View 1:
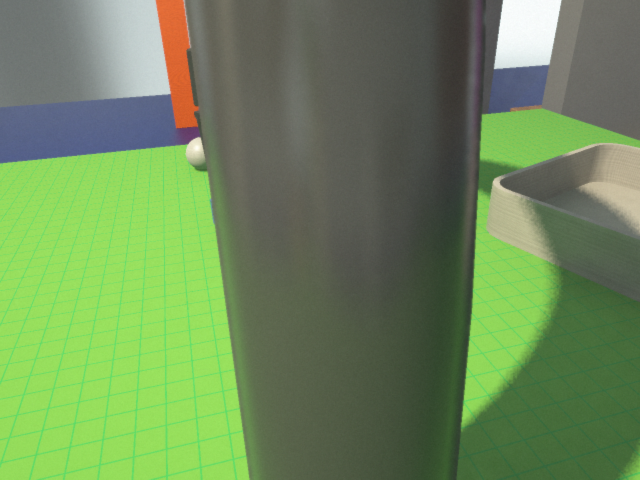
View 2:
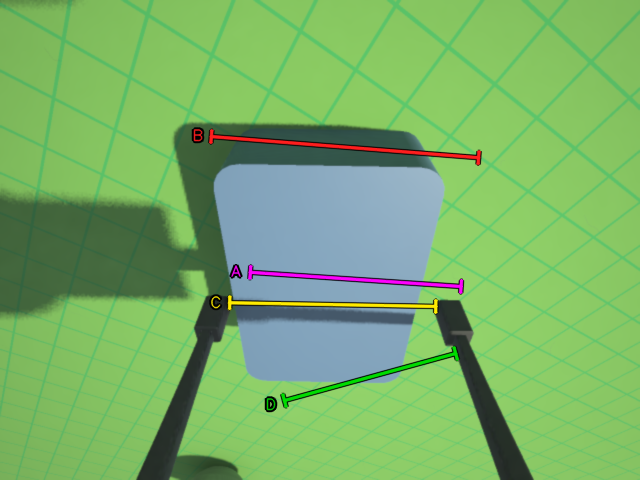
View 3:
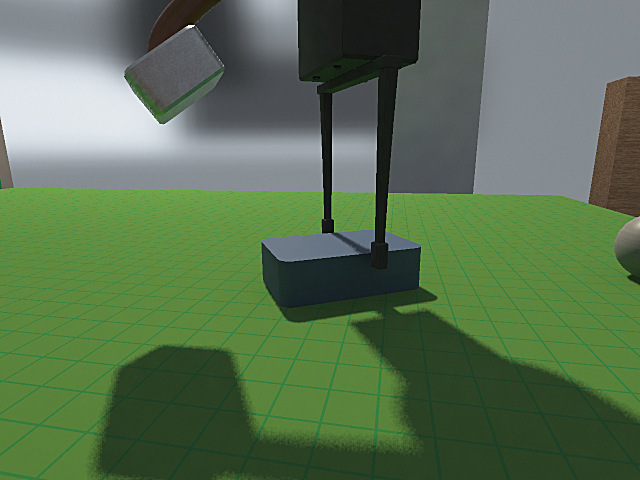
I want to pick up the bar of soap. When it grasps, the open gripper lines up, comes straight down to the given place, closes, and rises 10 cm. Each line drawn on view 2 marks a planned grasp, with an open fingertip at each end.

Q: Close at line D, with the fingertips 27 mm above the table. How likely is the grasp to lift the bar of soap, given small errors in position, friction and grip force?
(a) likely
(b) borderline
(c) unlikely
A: c
